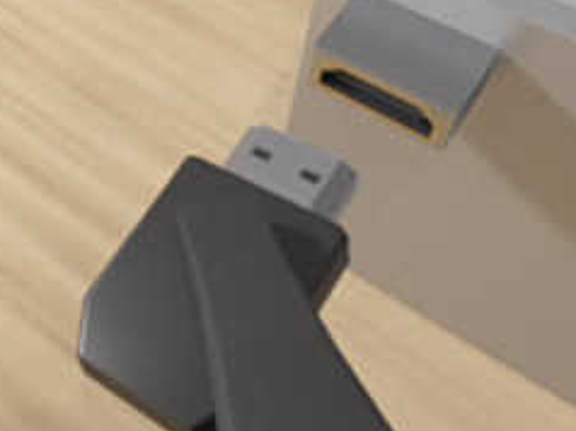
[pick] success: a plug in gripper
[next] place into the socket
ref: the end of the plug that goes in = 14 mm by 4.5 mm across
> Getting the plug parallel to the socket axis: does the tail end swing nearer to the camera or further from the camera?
Nearer

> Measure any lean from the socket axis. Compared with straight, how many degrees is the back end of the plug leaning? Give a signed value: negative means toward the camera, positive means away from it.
+4°

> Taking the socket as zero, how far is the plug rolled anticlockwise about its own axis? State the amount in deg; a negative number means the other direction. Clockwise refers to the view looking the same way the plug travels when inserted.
+8

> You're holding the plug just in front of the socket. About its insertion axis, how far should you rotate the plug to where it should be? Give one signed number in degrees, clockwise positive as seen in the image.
+8°

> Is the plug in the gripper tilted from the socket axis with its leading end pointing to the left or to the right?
Left

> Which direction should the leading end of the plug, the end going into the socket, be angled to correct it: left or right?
right

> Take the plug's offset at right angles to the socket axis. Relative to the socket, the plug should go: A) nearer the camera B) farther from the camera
A

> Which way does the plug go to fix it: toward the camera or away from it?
Toward the camera, 1 mm.

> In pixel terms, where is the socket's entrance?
(375,98)

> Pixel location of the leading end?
(303,150)

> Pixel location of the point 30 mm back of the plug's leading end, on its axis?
(173,342)

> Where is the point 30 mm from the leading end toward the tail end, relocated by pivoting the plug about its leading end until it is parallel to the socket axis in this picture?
(169,331)

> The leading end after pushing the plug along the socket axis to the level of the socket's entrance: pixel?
(349,88)
